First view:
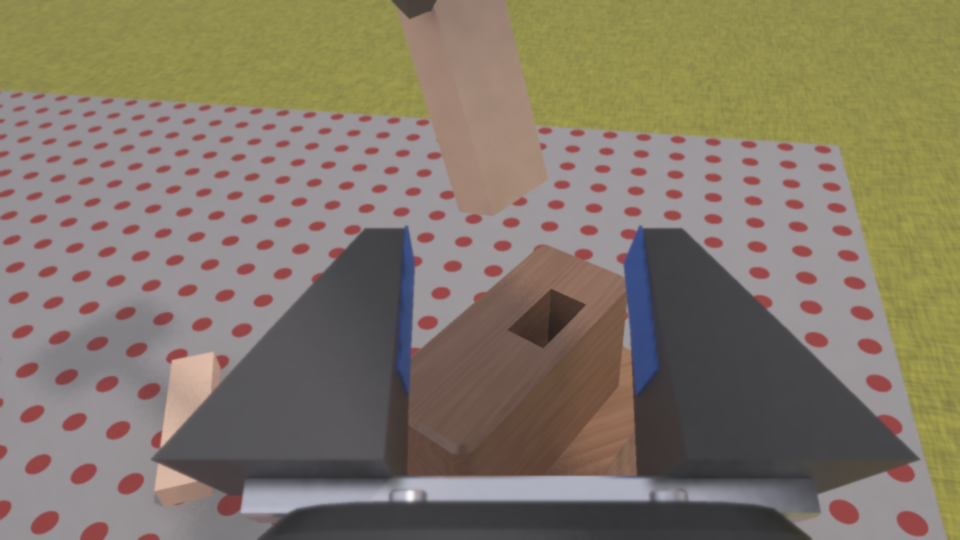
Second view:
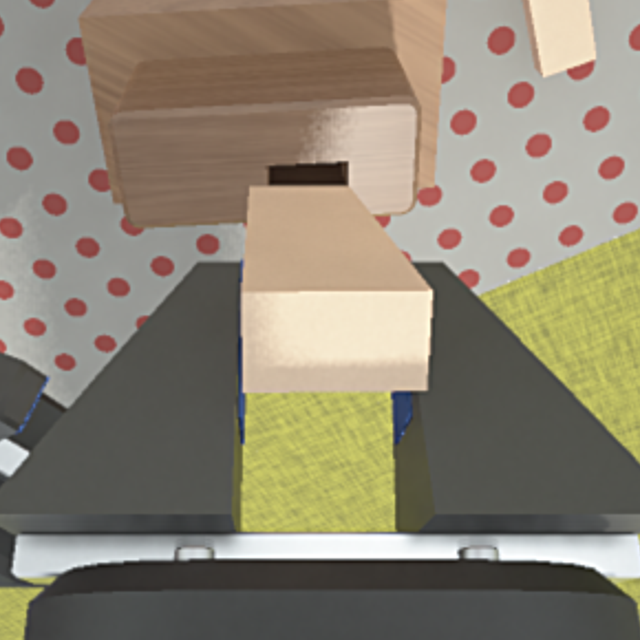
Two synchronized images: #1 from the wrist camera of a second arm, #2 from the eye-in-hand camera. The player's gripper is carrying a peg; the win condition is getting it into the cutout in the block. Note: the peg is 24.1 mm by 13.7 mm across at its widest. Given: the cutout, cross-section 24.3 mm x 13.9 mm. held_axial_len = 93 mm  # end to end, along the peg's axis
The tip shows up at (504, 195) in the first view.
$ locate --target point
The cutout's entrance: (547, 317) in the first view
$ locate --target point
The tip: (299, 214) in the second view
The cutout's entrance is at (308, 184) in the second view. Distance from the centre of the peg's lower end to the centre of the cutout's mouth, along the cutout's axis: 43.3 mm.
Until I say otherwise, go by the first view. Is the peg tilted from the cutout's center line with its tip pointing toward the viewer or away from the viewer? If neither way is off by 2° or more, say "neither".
Toward
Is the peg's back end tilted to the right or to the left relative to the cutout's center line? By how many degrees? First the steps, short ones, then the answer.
Tip at (504, 195)
50 mm back along its center line: (455, 17)
If it were straight, that would be at (497, 21)
The difference has a component of 43.6 px to the left
At about 4.01 px/mm, that's 43.6 / 4.01 = 10.9 mm
Its back end leans asin(10.9 / 50) = 13° that way, so its tip points to the right
Answer: 13° left
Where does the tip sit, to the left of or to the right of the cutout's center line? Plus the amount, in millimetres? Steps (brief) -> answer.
Tip at (504, 195), cutout at (547, 317)
Gap along the axis ≈ 43.3 mm
Pushed straight in, it lands at (508, 307)
Its miss has a component of 38.3 px to the left
Scale that way ≈ 3.11 px/mm
Offset = 38.3 / 3.11 = 12.3 mm
Answer: 12.3 mm left
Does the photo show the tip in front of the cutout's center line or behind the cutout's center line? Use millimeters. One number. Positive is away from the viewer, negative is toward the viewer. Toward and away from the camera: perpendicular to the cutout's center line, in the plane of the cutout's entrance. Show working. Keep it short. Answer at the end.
The first view: tip at (504, 195), cutout at (547, 317)
The second view: tip at (299, 214), cutout at (308, 184)
Let g be the gap along the axis, d the offset away from the first view's camera, and s the offset to the right in the first view
s ≈ -12.3 mm
In the first view it looks 34.6 mm out along the axis: 0.73 g + 0.68 d + 0.03 s = 34.6
In the second view it looks 6.9 mm out along the axis: 0.43 g - 0.5 d + 0.76 s = 6.9
Solving: g = 43.4 mm, d = 4.8 mm
Answer: 4.8
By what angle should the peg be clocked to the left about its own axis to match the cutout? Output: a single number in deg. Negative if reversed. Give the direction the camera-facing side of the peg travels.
-3
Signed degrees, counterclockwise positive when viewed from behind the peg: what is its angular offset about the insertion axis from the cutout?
-3
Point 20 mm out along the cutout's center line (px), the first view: (547, 268)
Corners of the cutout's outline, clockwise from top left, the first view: (506, 329), (551, 288), (586, 304), (543, 348)
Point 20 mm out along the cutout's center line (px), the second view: (311, 215)
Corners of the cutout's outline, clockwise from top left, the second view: (266, 165), (348, 160), (348, 203), (268, 207)
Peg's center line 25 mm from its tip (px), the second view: (305, 235)
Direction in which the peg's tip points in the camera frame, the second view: [-0.02, -0.29, 0.96]
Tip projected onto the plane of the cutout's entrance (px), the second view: (294, 145)
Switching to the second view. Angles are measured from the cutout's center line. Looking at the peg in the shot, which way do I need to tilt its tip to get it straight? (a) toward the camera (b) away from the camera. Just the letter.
a
